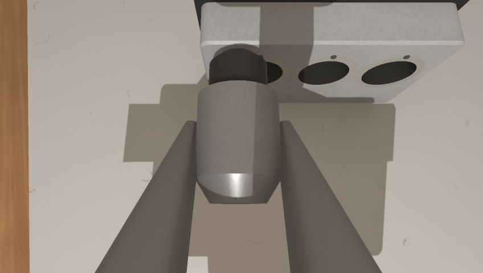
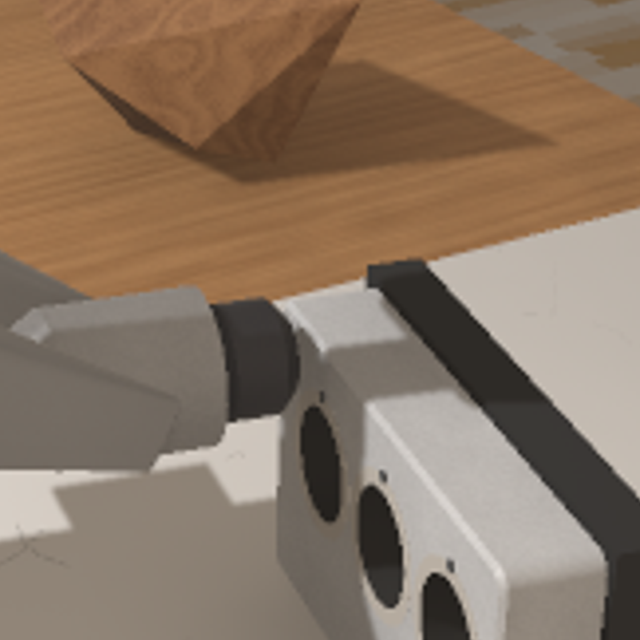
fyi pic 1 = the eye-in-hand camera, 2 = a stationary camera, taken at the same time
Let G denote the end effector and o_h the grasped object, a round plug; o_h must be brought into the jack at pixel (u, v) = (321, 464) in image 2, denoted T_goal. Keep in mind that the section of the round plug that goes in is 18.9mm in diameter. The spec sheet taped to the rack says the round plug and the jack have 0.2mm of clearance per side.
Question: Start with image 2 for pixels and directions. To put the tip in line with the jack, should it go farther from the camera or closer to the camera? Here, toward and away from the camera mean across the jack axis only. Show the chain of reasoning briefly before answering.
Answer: Image 2: tip at [285, 353], jack at [321, 464]
Image 1: tip at [238, 59], jack at [257, 73]
Let g be the gap along the axis, d the offset away from image 2's camera, and s the offset downward in image 2
s ≈ -18.3 mm
In image 2 it looks 2.7 mm out along the axis: 0.95 g + 0.32 d + 0.01 s = 2.7
In image 1 it looks -6.5 mm across the axis (right is positive): -0.89 d + 0.45 s = -6.5
Solving: g = 3.7 mm, d = -1.9 mm
=> Farther

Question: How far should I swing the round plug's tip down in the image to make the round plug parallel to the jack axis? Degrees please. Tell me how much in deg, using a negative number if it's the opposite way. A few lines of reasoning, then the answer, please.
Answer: Tip at [285, 353]
20 mm back along its center line: [165, 372]
If it were straight, that would be at [165, 372]
The difference has a component of 0.0 px up in the image
At about 6.38 px/mm, that's 0.0 / 6.38 = 0.0 mm
Its back end leans asin(0.0 / 20) = 0° that way
=> 0
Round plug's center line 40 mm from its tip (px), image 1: [238, 180]
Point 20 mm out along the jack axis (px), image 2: [202, 483]
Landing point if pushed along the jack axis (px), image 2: [307, 350]
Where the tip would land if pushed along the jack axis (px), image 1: [238, 49]
